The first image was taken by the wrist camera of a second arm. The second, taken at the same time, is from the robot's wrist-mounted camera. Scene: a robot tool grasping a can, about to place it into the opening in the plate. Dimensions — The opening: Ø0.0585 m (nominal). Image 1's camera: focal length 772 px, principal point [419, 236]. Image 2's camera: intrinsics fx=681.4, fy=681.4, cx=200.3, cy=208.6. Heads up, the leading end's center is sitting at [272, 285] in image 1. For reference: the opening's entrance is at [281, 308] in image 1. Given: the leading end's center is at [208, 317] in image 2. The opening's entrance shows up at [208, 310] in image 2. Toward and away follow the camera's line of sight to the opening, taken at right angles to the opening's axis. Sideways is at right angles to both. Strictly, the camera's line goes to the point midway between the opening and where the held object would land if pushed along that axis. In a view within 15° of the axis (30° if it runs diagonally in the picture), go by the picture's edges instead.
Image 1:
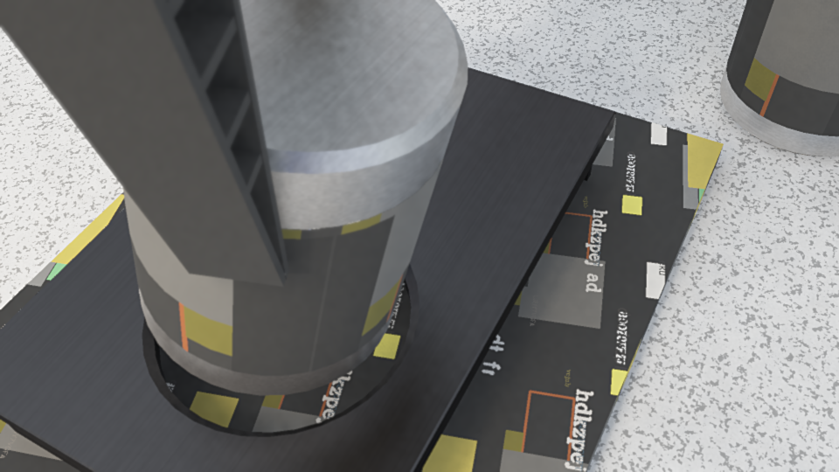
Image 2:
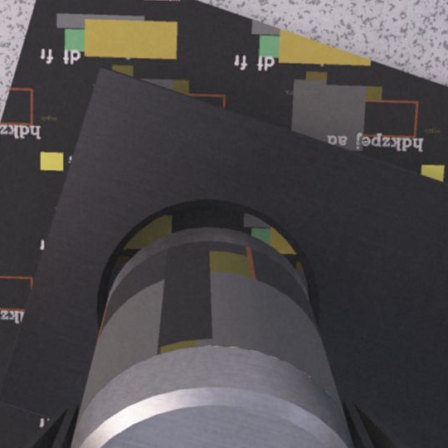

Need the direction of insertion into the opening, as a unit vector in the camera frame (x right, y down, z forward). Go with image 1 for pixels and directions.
[0.05, 0.64, 0.77]
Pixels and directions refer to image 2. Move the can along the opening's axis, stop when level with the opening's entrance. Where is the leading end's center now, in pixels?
[207, 308]
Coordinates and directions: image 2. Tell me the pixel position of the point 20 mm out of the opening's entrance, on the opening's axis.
[208, 332]
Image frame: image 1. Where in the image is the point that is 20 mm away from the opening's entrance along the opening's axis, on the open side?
[263, 253]
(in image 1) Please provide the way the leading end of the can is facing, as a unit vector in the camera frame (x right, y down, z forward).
[-0.20, 0.60, 0.78]
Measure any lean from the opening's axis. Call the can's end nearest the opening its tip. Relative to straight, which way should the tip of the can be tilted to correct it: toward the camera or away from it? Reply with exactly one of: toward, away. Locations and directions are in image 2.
away
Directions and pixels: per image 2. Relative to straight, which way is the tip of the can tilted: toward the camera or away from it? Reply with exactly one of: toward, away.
toward
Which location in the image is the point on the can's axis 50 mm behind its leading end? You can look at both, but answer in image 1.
[286, 121]
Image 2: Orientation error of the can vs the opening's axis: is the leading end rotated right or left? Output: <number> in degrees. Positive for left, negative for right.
0
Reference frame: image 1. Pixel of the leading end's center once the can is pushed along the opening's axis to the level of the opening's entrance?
[279, 308]
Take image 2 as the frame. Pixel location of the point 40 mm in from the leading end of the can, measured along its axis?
[210, 414]
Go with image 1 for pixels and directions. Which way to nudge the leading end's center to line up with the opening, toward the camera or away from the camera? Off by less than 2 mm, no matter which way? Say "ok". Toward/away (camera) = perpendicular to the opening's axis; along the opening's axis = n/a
ok
